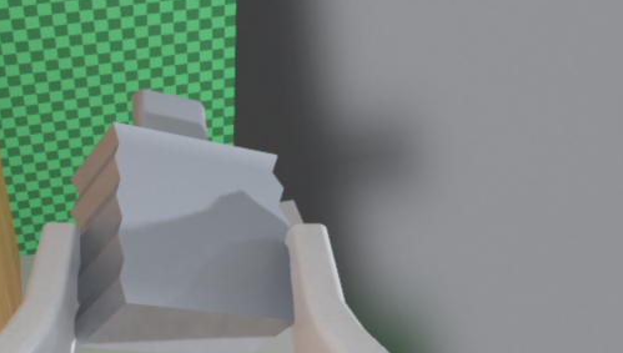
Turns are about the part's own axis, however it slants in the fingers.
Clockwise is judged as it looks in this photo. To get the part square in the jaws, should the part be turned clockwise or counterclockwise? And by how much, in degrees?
27° counterclockwise
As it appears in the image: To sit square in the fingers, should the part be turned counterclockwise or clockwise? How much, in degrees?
27° counterclockwise
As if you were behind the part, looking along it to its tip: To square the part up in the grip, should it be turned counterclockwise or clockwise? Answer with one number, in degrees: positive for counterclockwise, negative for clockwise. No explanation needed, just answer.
27
